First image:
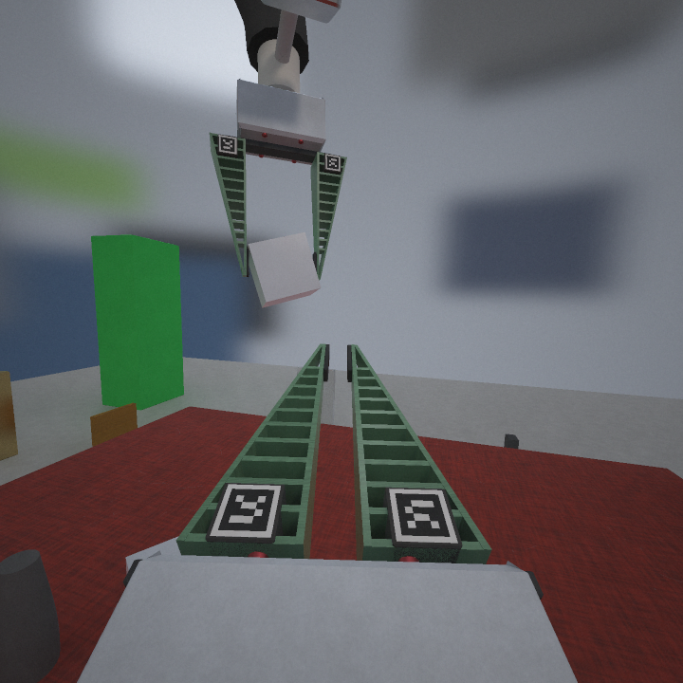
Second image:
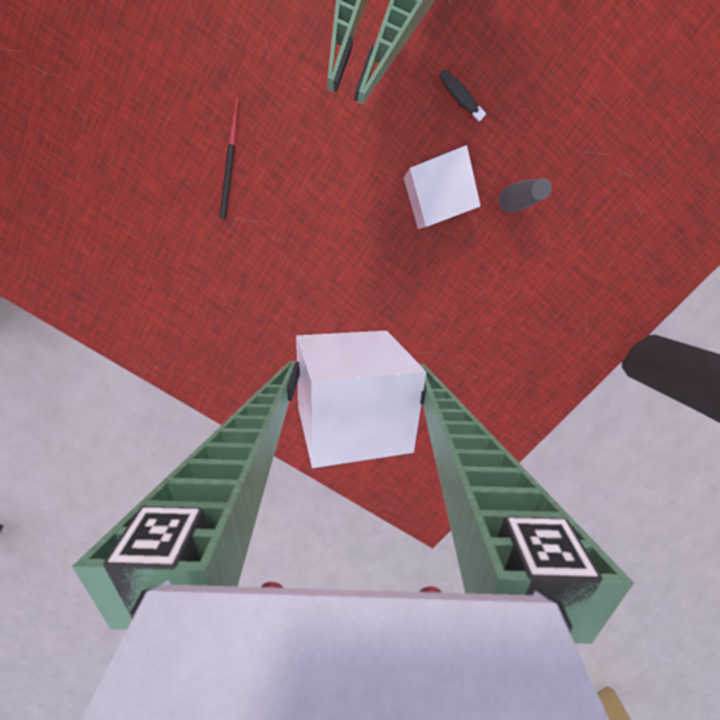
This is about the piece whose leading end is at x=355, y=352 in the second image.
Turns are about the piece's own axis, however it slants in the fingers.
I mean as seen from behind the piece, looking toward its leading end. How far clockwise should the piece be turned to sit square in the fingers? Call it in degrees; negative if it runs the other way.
-16
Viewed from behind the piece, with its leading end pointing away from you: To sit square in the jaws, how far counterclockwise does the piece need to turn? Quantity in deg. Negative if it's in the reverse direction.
16
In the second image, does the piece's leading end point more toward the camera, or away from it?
toward
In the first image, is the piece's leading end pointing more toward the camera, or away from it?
toward
